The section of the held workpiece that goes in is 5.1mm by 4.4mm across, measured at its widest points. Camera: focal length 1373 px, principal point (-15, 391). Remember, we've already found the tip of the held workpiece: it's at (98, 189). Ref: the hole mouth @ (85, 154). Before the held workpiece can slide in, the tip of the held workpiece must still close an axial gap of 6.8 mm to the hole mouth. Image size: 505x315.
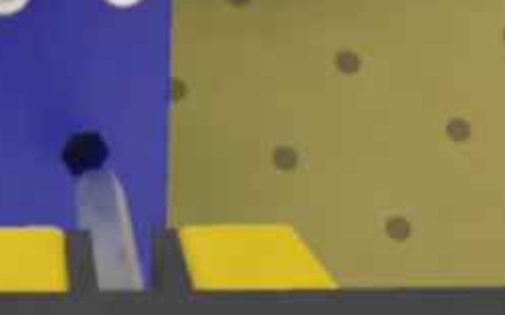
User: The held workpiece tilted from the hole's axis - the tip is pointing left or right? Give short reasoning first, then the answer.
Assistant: Tip at (98, 189)
20 mm back along its center line: (109, 260)
If it were straight, that would be at (143, 258)
The difference has a component of 33.2 px left
At about 10.55 px/mm, that's 33.2 / 10.55 = 3.1 mm
Its tail end leans asin(3.1 / 20) = 9° that way, so its tip points right
Answer: right
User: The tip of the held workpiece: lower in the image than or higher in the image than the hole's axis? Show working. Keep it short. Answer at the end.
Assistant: Tip at (98, 189), hole at (85, 154)
Gap along the axis ≈ 6.8 mm
Pushed straight in, it lands at (85, 169)
Its miss has a component of 14.7 px down in the image
Scale that way ≈ 8.8 px/mm
Offset = 14.7 / 8.8 = 1.7 mm
Answer: lower
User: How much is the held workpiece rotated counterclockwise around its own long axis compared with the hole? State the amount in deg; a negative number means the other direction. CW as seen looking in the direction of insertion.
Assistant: -1
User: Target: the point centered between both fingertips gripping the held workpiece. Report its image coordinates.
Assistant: (118, 304)
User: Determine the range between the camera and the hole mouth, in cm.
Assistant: 15.3 cm
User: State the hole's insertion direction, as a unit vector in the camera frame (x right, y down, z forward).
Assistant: [-0.14, -0.45, 0.88]
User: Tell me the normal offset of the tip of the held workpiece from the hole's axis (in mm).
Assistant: 1.7
